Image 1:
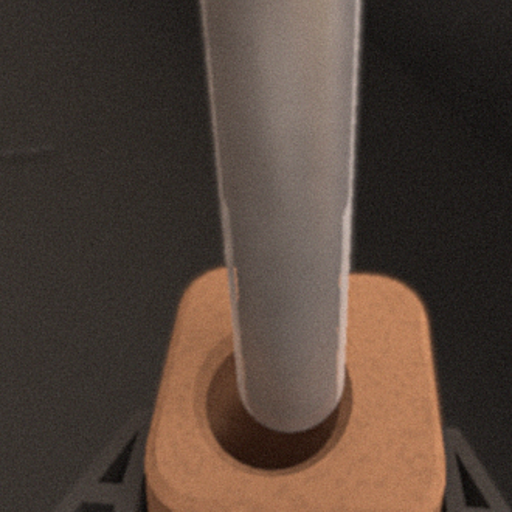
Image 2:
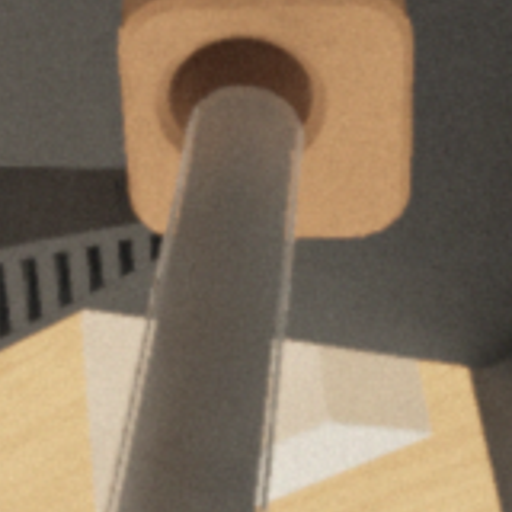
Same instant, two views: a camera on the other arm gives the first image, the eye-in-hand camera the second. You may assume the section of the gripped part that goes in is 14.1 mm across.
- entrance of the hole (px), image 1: (273, 390)
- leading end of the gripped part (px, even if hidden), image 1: (291, 378)
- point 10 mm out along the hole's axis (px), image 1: (275, 339)
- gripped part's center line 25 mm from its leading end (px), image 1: (287, 258)
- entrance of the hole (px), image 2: (240, 105)
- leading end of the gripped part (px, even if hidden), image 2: (246, 129)
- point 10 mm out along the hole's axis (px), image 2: (242, 156)
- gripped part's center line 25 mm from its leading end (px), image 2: (225, 264)
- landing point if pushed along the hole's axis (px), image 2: (246, 120)
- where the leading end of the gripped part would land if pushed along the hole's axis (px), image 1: (290, 387)
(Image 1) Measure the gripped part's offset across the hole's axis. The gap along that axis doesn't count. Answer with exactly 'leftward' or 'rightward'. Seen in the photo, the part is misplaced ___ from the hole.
rightward
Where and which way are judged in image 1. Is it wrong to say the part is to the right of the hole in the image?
No
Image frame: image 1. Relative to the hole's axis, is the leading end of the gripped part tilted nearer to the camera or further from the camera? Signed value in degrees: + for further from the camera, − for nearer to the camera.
7
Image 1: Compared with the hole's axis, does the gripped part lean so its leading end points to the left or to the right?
right
